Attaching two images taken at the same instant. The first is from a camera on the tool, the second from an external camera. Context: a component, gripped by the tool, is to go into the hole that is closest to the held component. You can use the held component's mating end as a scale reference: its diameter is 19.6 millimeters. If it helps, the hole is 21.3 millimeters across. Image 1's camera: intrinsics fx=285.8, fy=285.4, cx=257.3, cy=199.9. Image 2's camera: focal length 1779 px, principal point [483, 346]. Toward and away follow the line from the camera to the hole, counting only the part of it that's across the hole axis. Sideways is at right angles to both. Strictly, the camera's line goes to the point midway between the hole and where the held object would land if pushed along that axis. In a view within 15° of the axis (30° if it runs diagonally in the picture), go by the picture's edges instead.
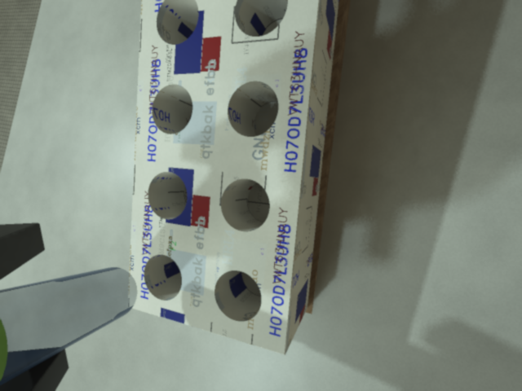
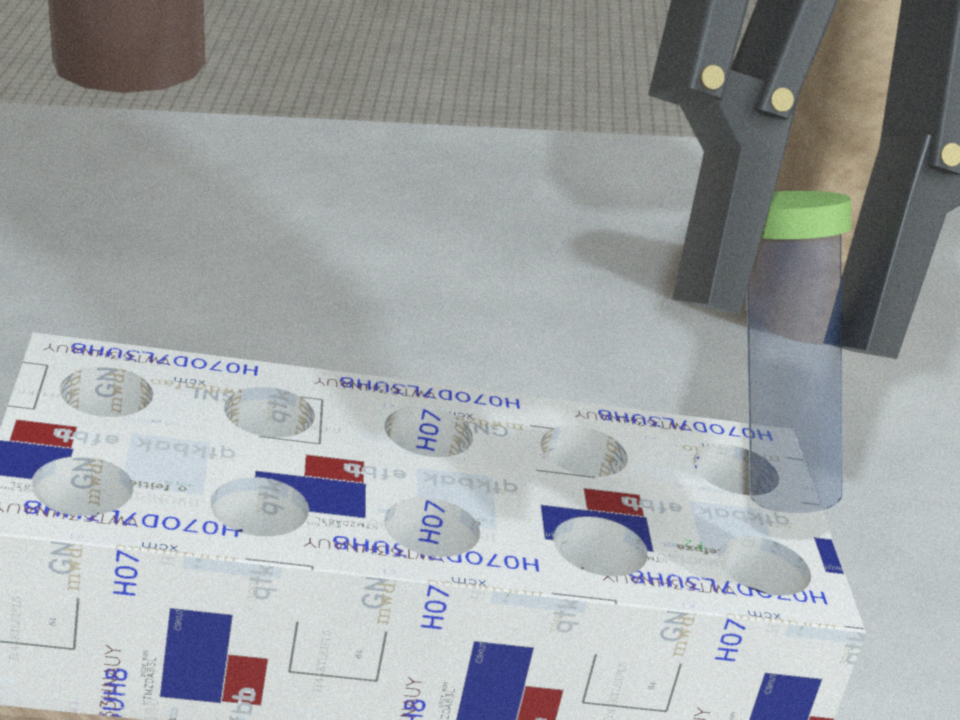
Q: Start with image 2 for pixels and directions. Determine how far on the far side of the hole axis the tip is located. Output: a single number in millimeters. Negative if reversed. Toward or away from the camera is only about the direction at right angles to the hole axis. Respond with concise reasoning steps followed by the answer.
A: Image 2: tip at [796, 499], hole at [764, 565]
Image 1: tip at [113, 292], hole at [162, 277]
Let g be the gap along the axis, d the offset away from image 2's camera, and s the offset to the right in image 2
s ≈ 2.1 mm
In image 2 it looks 15.4 mm out along the axis: 0.83 g + 0.56 d = 15.4
In image 1 it looks 18.3 mm out along the axis: 0.67 g - 0.45 d + 0.59 s = 18.3
Solving: g = 22.0 mm, d = -5.1 mm
=> -5.1
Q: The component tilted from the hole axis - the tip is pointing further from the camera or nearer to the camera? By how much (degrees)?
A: 13° nearer
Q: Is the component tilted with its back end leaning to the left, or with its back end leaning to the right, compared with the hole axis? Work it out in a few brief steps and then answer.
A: Tip at [796, 499]
50 mm back along its center line: [793, 270]
If it were straight, that would be at [861, 298]
The difference has a component of 74.3 px to the left
At about 4.97 px/mm, that's 74.3 / 4.97 = 14.9 mm
Its back end leans asin(14.9 / 50) = 17° that way, so its tip points to the right
=> Left
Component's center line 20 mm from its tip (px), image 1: [80, 304]
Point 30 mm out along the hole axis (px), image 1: [106, 303]
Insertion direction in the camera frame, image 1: [0.35, -0.05, 0.93]
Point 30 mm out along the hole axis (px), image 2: [800, 455]
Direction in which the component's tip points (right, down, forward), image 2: [0.05, 0.97, 0.23]
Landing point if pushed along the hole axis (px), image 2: [769, 580]
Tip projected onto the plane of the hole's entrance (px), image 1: [152, 275]
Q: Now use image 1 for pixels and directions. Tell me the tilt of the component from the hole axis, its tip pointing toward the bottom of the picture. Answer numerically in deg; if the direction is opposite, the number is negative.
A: 1
